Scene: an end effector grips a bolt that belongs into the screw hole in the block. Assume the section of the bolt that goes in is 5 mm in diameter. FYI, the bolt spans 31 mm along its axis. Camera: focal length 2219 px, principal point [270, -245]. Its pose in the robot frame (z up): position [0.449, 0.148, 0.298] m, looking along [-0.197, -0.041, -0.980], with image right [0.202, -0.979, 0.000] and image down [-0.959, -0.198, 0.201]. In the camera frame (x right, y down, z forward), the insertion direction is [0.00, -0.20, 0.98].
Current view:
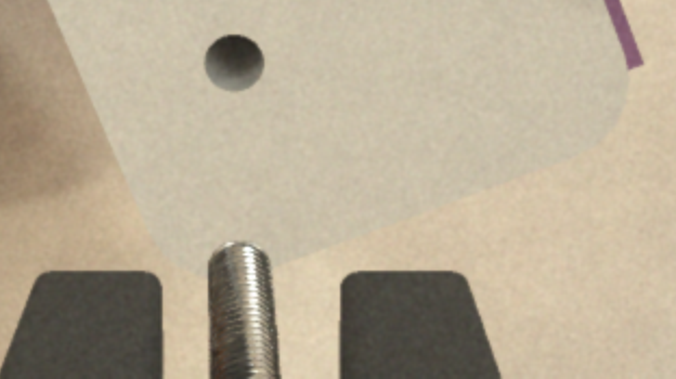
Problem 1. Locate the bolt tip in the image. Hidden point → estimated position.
[239, 268]

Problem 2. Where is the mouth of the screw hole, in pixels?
[234, 63]

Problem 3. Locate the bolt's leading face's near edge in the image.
[241, 238]

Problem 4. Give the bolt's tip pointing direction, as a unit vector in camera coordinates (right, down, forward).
[-0.04, -0.22, 0.98]

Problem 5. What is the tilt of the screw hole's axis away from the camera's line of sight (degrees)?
20

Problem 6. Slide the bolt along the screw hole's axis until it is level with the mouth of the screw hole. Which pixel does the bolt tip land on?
[245, 88]

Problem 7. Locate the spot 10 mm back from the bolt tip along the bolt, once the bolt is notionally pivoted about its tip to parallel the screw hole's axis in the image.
[237, 328]

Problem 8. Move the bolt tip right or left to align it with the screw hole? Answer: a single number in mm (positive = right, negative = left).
-1.1

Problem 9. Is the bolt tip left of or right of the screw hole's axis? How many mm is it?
1.1 mm right

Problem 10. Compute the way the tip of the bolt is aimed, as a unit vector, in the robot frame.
[0.01, 0.04, -1.00]

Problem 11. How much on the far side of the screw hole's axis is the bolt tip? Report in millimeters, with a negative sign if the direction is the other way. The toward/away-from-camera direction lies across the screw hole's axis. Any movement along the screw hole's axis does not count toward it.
+2.4

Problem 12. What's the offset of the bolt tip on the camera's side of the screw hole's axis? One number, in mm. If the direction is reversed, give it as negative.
-2.4

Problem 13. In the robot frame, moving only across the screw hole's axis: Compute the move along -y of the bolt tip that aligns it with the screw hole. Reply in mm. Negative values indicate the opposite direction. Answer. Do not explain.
-1.5

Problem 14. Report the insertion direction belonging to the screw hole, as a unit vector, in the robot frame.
[0.00, 0.00, -1.00]
